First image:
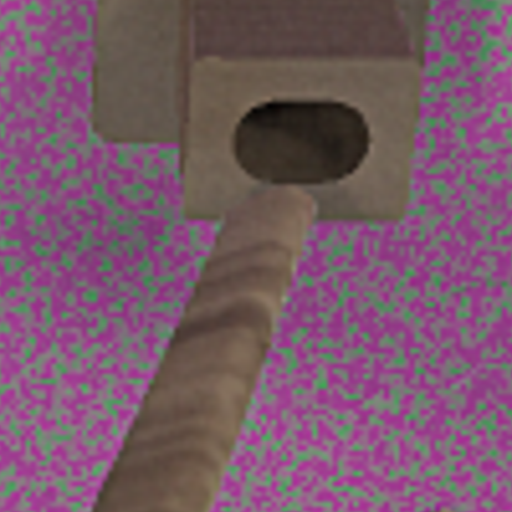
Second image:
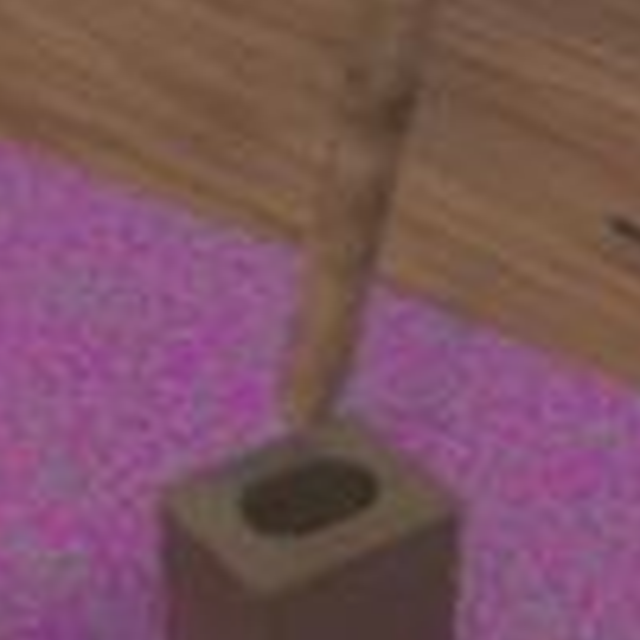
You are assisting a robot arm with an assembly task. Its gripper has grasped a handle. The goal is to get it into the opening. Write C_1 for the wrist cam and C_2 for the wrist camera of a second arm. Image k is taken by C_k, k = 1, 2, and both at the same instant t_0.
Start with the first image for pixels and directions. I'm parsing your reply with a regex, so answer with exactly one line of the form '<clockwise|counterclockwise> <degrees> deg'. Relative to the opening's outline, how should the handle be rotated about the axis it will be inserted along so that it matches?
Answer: clockwise 29 deg
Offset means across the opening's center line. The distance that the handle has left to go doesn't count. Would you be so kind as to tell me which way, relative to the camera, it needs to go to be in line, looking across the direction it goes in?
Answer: Toward the camera
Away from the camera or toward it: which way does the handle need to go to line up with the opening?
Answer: toward
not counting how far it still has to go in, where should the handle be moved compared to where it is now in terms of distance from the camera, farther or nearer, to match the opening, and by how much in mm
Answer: nearer, 4 mm
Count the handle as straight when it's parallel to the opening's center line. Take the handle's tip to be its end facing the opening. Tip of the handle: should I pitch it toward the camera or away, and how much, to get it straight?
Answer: Toward, 3°
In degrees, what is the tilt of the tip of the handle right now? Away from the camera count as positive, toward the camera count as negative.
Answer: +3°
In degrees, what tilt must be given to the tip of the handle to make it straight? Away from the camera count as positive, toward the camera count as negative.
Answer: -3°
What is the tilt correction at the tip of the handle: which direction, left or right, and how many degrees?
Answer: Left, 12°
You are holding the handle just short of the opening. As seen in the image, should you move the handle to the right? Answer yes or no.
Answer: Yes
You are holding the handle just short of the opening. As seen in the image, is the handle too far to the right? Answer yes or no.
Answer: No
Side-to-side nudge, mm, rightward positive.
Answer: 4 mm
